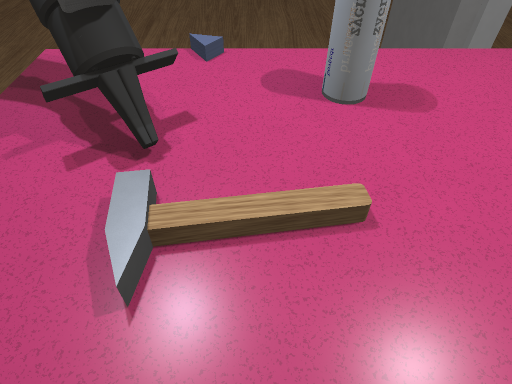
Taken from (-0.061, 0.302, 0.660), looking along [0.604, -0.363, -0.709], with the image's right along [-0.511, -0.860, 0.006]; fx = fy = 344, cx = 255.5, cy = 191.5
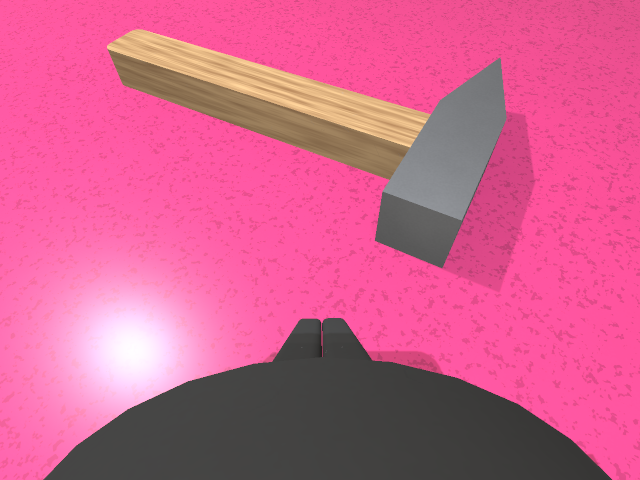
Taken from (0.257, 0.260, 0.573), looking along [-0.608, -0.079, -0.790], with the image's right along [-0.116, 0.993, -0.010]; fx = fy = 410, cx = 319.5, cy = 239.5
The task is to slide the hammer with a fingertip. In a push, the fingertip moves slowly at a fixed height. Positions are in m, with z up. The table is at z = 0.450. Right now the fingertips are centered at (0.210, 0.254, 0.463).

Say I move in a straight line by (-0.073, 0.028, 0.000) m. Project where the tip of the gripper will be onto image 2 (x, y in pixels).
(415, 175)

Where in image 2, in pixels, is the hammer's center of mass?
(428, 153)

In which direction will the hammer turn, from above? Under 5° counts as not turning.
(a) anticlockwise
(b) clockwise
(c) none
c

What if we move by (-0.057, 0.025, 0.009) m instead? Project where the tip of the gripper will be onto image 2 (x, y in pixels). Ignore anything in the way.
(412, 188)

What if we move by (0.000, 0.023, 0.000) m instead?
(404, 354)
